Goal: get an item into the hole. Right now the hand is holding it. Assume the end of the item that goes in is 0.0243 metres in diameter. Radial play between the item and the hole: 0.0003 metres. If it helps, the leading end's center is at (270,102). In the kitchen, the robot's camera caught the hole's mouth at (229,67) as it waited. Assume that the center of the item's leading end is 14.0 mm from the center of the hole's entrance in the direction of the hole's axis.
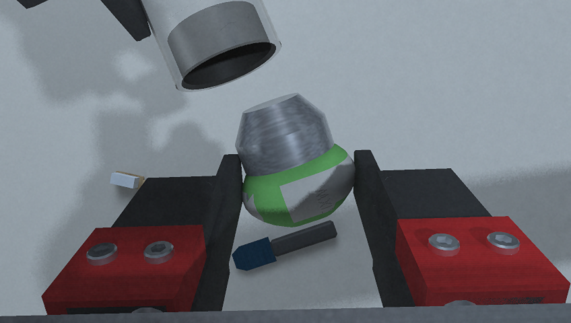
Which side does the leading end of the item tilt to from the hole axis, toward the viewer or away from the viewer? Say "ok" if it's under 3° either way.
Toward

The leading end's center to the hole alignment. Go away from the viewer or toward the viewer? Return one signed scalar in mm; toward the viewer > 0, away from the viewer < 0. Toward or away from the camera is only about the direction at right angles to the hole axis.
-5.9

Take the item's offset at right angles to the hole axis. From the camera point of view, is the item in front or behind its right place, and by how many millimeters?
In front, 5.9 mm
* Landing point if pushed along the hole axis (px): (248,52)
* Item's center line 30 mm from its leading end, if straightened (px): (317,212)
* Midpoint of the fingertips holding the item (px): (297,172)
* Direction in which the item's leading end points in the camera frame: [-0.33, -0.92, -0.23]
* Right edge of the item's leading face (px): (298,92)

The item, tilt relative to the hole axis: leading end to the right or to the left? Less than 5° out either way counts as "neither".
neither

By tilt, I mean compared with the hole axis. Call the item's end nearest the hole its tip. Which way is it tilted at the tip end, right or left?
right
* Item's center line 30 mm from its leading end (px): (307,209)
